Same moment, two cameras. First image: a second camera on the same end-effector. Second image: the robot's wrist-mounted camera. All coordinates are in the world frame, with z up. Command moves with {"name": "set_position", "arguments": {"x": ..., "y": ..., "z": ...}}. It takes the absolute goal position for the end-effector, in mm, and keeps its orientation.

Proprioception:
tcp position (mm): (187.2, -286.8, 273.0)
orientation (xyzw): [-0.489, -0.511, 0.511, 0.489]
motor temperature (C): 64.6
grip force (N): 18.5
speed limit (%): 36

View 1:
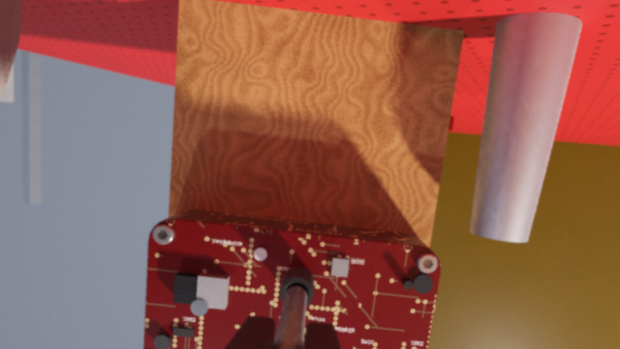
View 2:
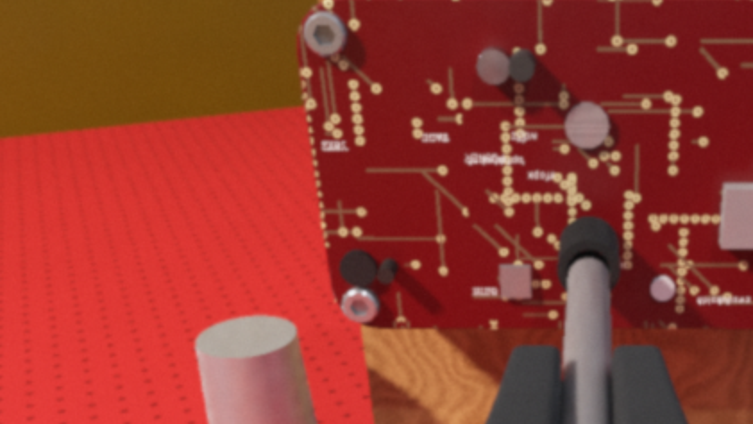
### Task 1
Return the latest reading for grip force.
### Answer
18.5 N
